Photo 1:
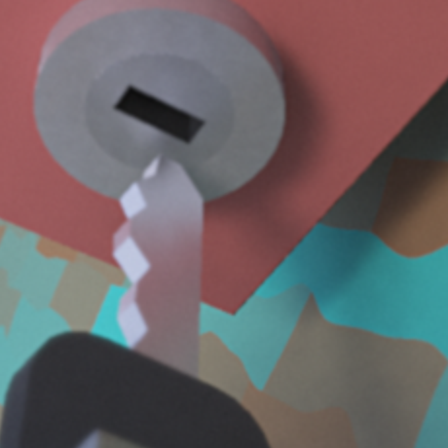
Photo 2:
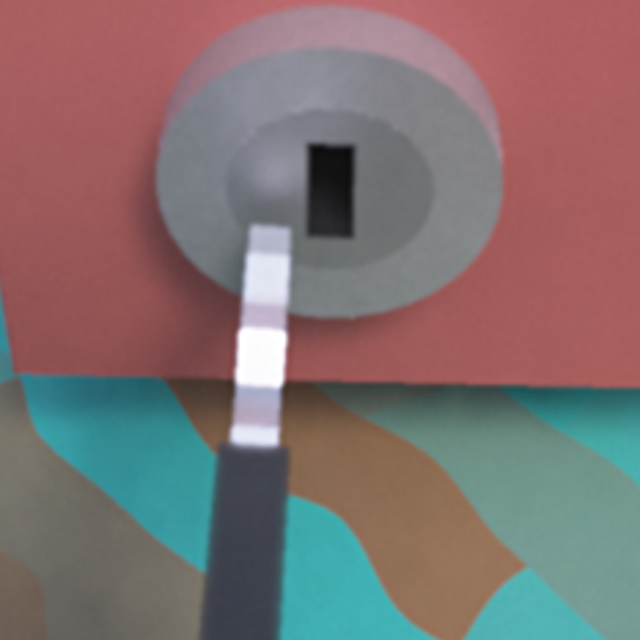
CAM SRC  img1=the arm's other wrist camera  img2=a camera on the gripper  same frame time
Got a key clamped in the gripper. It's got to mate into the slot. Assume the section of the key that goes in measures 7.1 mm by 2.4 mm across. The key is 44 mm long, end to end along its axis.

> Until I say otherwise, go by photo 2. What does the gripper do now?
Turn the key 4.1° counterclockwise, as seen from its back end. Shift the key 3.6 mm right and 2.6 mm toward the camera. Then push it straight in.
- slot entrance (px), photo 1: (159, 114)
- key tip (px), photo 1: (162, 168)
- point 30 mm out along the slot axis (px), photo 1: (141, 382)
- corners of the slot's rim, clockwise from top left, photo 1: (129, 83), (206, 121), (189, 144), (112, 108)
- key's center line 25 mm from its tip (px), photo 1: (149, 388)
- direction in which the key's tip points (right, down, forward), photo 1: [-0.02, -0.70, 0.72]
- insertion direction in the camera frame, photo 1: [-0.02, -0.70, 0.72]
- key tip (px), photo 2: (269, 239)
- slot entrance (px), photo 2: (330, 191)
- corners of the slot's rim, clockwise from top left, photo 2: (306, 142), (356, 143), (353, 238), (306, 237)
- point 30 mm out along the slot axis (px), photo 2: (316, 569)
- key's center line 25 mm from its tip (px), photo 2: (246, 550)
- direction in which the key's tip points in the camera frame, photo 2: [-0.02, -0.70, 0.72]
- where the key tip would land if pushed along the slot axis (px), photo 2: (271, 220)
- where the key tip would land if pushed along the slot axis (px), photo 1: (163, 154)
